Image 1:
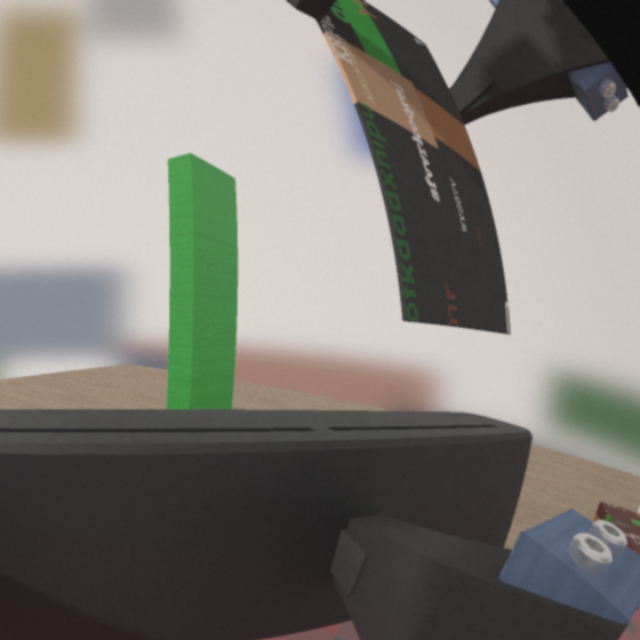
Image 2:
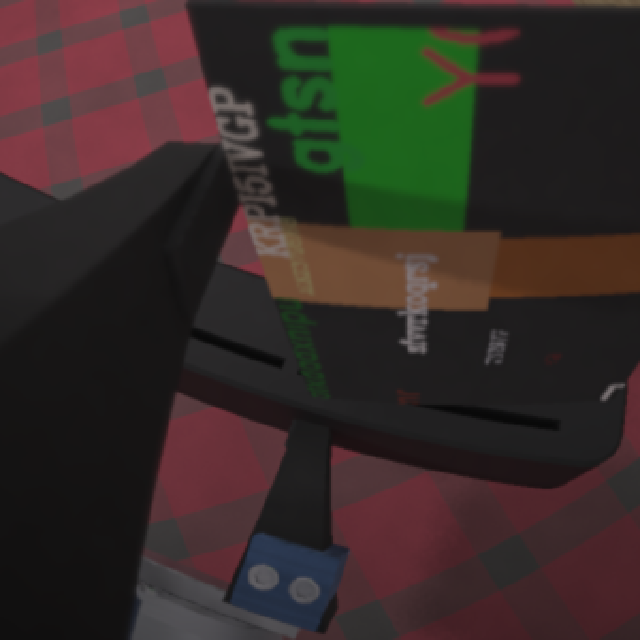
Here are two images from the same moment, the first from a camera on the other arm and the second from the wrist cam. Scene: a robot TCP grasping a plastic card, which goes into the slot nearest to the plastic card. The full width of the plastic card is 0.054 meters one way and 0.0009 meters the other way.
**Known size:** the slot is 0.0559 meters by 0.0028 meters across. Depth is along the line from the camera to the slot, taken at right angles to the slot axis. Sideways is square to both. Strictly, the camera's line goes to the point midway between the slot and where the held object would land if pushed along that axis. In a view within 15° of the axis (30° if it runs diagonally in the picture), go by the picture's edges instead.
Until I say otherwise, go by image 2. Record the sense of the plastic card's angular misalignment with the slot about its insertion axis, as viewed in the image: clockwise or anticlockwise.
anticlockwise
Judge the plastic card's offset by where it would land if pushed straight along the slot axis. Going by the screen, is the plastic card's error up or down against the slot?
The error is down on the screen.
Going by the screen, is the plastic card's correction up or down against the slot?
The correction is up on the screen.
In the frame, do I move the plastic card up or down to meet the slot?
up
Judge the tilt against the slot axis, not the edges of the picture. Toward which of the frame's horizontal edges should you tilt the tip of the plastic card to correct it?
Toward the top edge
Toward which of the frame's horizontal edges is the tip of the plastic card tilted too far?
Toward the bottom edge
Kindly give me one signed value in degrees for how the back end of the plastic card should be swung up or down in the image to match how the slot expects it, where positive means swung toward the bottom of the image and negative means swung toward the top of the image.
+5°
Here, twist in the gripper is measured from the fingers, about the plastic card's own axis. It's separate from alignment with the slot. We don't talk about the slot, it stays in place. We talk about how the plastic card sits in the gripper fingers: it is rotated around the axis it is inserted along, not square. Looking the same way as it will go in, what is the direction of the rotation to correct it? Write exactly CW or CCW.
CCW
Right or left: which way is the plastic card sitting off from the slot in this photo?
right
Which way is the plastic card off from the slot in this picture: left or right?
right
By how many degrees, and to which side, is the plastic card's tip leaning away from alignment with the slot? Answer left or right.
3 degrees, right
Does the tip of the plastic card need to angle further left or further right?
Further left
